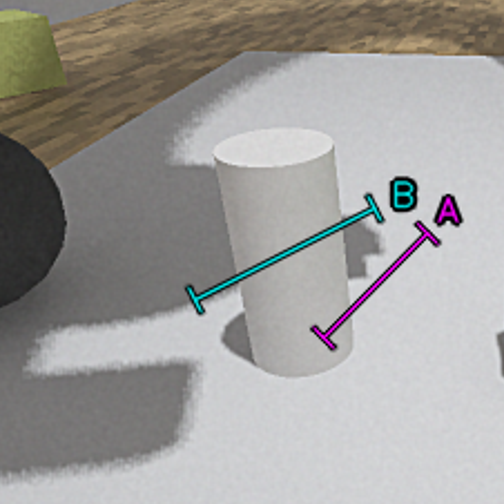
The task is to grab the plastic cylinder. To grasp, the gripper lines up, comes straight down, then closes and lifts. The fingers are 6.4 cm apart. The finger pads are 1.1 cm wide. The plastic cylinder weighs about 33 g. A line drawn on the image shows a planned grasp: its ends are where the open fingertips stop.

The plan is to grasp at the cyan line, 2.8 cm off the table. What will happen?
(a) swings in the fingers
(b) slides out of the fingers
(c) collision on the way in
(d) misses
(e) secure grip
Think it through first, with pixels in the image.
Open fingertips: (195, 299) and (374, 208)
Way in: clear.
The fingers overlap it by 3.1 cm from their tips.
Width at the pads: 2.7 cm
Once gripped, the pads press on it head-on.
Weight: about 33 g
Center of mass: (290, 254), 0.4 cm horizontally from the middle of where it's gripped
The pads can hold that.
Answer: e
